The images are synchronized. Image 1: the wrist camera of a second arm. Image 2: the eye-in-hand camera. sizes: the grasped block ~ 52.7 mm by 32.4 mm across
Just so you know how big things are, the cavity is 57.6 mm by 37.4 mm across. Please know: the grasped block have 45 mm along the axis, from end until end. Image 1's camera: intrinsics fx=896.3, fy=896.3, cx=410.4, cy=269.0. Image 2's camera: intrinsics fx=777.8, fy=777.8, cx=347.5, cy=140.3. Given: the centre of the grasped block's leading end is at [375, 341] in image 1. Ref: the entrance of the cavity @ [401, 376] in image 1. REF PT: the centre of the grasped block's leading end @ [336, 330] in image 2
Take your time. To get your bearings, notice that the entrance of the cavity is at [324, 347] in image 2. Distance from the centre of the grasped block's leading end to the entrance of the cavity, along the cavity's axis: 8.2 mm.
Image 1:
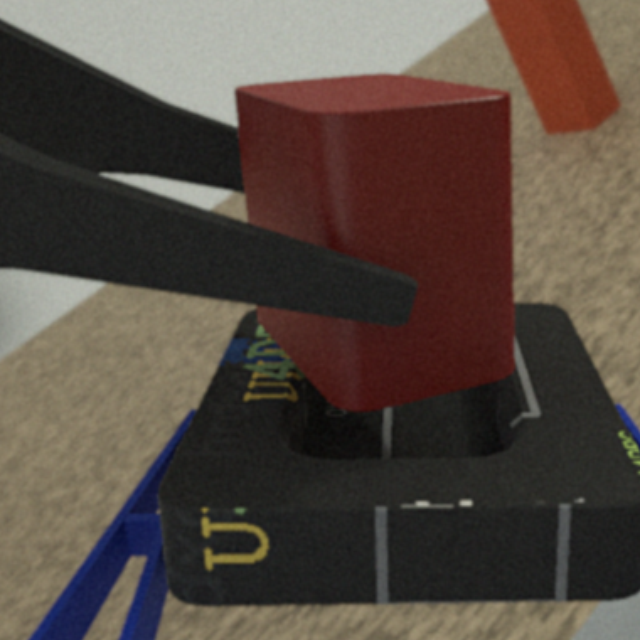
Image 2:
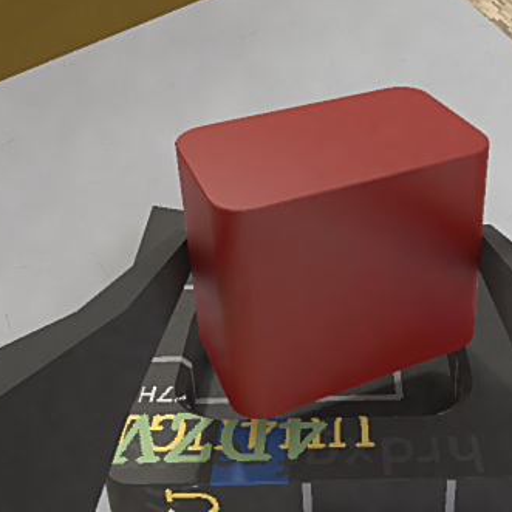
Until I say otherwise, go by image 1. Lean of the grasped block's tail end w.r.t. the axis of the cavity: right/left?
left
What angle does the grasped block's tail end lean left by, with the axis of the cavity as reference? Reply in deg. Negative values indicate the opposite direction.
2
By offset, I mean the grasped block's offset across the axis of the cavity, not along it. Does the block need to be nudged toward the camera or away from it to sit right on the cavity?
Away from it
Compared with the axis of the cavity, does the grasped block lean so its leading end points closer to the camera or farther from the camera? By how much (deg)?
0°
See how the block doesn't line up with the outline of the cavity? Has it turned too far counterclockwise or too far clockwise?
counterclockwise
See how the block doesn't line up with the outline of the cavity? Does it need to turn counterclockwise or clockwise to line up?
clockwise
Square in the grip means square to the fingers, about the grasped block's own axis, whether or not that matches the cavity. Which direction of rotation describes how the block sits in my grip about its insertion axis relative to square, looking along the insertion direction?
Counterclockwise
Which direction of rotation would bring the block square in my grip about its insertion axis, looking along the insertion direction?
Clockwise
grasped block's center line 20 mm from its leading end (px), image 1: [369, 235]
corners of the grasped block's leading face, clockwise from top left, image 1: [250, 315], [398, 287], [529, 373], [343, 419]
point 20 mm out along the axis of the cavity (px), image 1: [400, 274]
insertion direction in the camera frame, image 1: [0.01, 0.95, 0.30]
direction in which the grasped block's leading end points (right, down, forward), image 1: [0.05, 0.95, 0.30]
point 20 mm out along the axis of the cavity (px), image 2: [322, 271]
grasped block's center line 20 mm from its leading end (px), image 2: [334, 252]
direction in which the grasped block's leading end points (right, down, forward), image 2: [0.01, 0.89, 0.46]
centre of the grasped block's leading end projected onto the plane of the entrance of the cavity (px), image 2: [336, 361]
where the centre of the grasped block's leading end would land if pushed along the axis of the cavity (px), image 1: [376, 382]
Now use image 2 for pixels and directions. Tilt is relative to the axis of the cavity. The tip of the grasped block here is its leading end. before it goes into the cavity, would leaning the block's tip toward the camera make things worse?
no
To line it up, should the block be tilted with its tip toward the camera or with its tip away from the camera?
Tilt it 2° with its tip toward the camera.
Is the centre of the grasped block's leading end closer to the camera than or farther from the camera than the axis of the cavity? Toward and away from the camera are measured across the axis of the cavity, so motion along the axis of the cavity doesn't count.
closer
